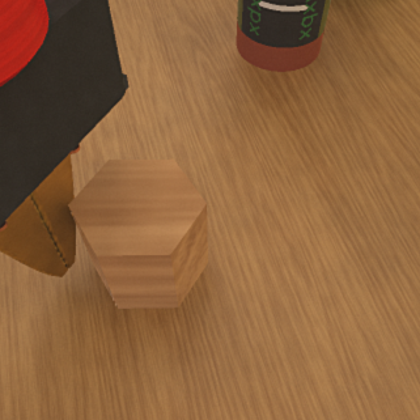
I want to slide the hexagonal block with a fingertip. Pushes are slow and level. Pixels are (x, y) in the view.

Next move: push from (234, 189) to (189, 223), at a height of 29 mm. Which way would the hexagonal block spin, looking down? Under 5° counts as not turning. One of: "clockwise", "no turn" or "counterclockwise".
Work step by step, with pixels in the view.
In the view, it goes mostly left.
The center of mass is at (144, 236). Projected to the push's height, it's at (141, 223).
The push's line passes below the center of mass.
Pushing left, below the center of mass, turns it clockwise.
Answer: clockwise
